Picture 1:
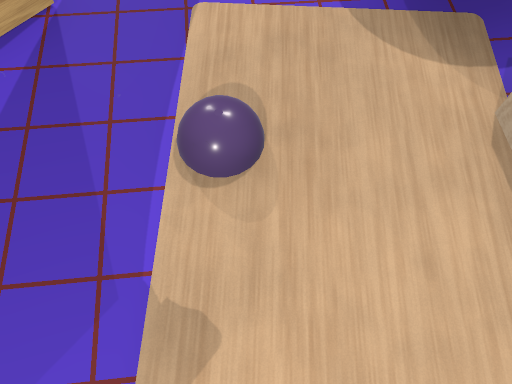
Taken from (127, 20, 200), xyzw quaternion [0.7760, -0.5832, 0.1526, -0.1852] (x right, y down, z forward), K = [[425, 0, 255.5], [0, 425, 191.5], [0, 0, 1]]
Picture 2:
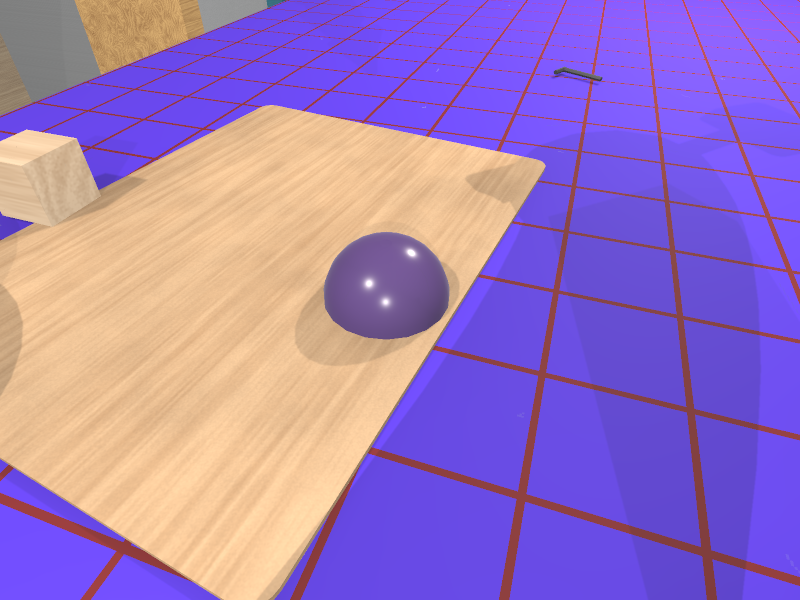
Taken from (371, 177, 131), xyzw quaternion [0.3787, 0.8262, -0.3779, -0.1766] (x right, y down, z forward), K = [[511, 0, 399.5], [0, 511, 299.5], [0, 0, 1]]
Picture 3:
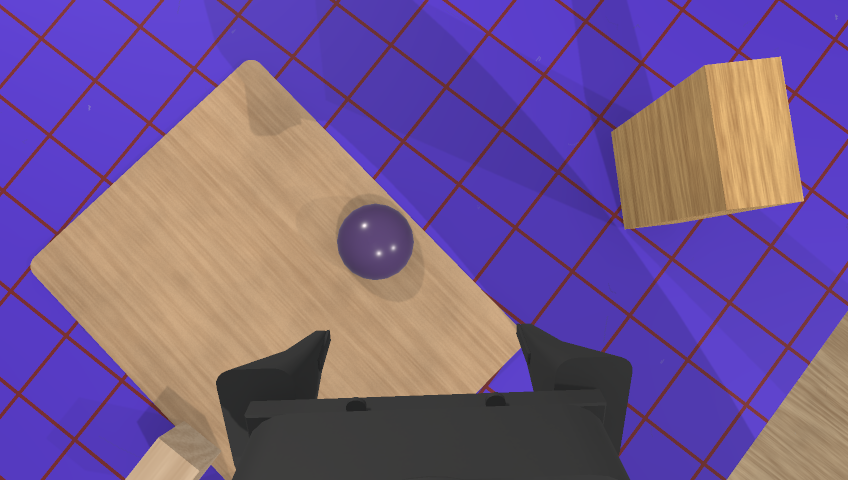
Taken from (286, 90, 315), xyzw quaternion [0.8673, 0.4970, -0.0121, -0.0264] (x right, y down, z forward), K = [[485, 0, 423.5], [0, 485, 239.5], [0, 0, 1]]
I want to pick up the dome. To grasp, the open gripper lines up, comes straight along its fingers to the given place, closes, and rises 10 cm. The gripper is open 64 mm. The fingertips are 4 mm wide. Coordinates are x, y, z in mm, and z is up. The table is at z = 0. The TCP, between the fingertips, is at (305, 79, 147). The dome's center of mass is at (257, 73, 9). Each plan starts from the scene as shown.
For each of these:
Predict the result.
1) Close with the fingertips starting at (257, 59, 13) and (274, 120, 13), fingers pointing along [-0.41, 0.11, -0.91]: A finger hits the dome on the way in.
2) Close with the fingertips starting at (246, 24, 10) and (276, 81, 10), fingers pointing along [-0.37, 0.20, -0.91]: A finger hits the dome on the way in.
